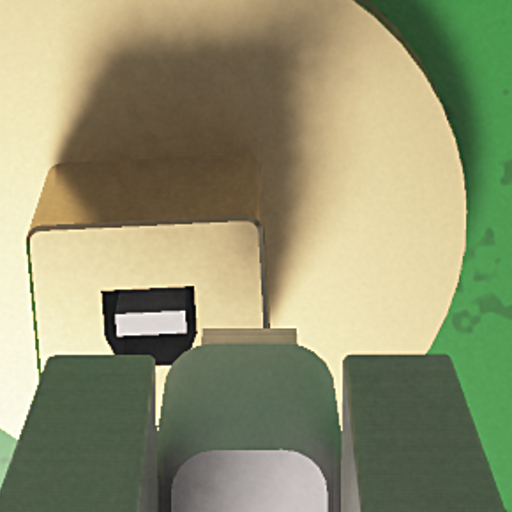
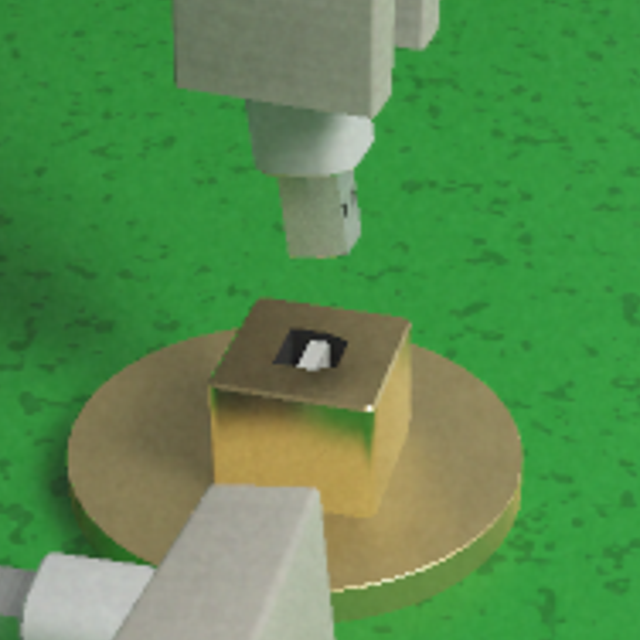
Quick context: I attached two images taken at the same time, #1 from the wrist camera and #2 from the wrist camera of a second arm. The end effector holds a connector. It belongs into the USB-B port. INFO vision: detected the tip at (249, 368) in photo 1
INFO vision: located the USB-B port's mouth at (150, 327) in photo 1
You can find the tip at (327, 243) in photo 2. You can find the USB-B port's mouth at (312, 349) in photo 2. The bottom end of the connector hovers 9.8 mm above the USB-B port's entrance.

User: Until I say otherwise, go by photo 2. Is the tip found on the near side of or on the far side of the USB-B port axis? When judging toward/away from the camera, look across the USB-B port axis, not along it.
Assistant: far side

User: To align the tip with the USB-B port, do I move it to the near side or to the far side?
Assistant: near side

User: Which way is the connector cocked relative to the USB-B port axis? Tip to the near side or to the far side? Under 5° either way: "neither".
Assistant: neither

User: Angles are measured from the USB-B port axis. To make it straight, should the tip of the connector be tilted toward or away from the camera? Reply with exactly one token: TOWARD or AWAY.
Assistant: AWAY

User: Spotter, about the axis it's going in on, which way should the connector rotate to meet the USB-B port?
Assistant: Counterclockwise

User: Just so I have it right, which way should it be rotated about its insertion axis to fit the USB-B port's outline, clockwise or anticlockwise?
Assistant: Anticlockwise

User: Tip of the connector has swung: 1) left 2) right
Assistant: 2

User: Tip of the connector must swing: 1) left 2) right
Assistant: 1
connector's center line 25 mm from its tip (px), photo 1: (249, 492)
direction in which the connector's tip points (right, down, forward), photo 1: [-0.01, -0.11, 0.99]
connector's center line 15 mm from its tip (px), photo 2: (311, 132)
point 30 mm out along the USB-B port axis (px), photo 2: (312, 127)
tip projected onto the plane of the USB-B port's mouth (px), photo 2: (327, 311)
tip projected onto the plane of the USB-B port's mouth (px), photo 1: (249, 316)
